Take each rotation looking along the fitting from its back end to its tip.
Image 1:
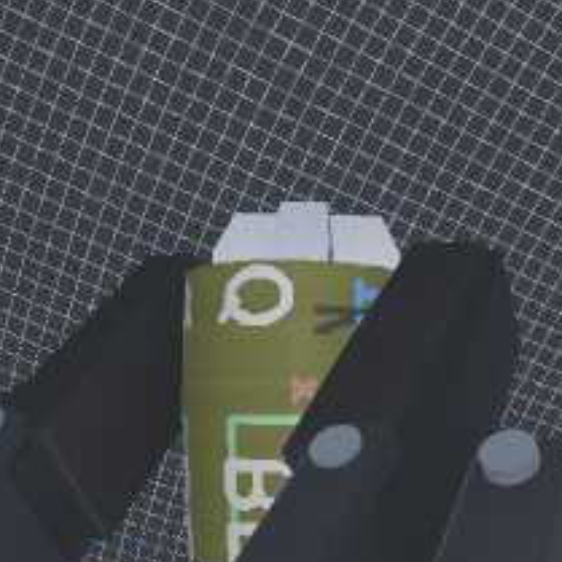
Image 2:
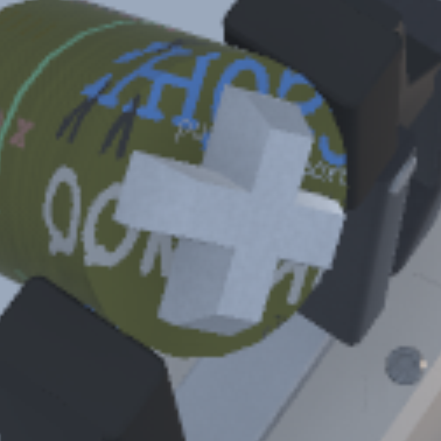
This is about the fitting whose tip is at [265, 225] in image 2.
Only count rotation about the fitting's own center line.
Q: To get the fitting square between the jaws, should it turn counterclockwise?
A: Yes
